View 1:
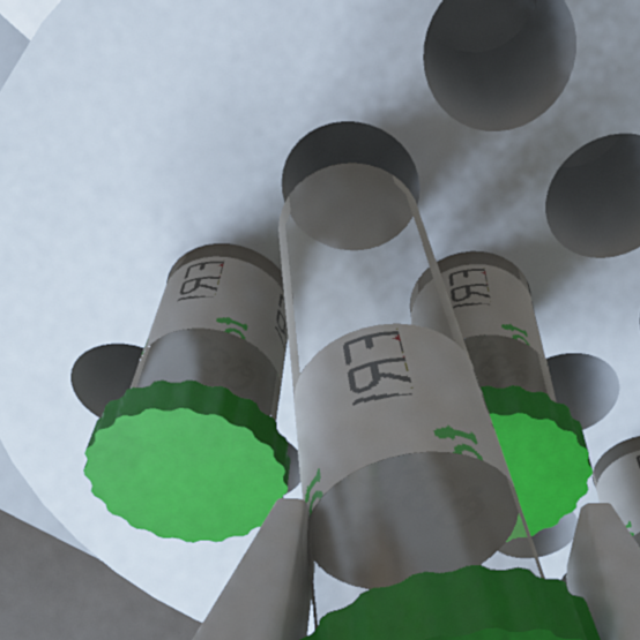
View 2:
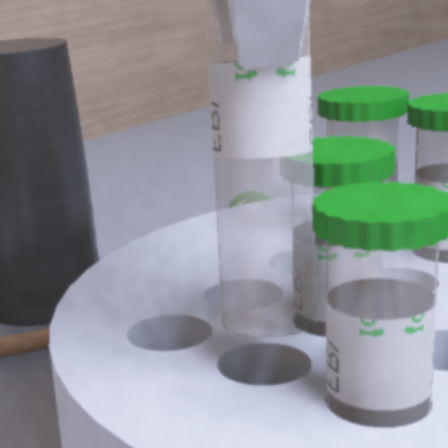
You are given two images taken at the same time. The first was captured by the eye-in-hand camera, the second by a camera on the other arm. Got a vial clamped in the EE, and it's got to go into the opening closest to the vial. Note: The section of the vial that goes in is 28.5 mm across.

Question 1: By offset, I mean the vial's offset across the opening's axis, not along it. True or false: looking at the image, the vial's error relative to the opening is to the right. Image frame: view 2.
True

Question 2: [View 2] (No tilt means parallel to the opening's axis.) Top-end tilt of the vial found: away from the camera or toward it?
The top end is tilted 7.6° away from the camera.

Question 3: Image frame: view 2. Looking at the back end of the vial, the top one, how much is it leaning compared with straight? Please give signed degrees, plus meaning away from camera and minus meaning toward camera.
+7.6°

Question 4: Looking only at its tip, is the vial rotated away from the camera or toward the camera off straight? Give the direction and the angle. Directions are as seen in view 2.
Toward the camera, 7.6°
